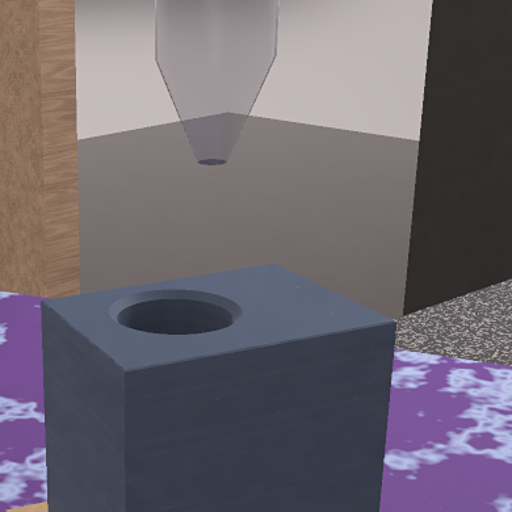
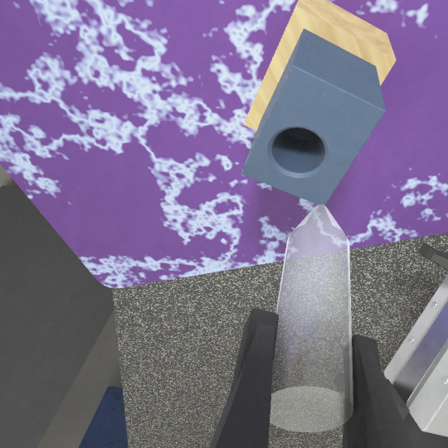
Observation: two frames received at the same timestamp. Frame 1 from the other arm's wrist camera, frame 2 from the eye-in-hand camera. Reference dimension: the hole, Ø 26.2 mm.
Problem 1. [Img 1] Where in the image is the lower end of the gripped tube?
(212, 162)
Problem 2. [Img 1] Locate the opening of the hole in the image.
(174, 310)
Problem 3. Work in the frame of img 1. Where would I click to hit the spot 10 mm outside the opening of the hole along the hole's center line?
(175, 269)
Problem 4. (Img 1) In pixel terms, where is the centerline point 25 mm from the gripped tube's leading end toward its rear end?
(215, 36)
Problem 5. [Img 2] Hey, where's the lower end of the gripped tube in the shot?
(320, 210)
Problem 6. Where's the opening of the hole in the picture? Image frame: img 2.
(298, 153)
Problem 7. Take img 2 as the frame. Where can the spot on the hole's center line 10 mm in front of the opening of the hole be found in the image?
(296, 164)
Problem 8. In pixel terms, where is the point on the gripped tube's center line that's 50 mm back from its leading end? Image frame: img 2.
(313, 312)
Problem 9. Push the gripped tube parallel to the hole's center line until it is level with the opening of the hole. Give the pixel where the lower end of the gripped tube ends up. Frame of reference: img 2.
(323, 162)
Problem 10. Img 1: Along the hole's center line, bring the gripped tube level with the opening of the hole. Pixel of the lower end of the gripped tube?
(208, 329)
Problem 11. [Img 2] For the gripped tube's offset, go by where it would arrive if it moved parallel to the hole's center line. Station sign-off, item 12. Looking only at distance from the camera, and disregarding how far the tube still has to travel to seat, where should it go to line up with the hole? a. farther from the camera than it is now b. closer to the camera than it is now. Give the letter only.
b
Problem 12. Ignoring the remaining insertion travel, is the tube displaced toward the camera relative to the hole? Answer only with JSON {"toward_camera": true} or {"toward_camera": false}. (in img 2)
{"toward_camera": false}
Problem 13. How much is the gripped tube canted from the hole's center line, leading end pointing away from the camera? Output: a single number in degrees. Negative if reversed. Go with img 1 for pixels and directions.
0.0
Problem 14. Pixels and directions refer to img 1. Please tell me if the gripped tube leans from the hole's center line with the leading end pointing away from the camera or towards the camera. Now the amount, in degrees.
0.0°
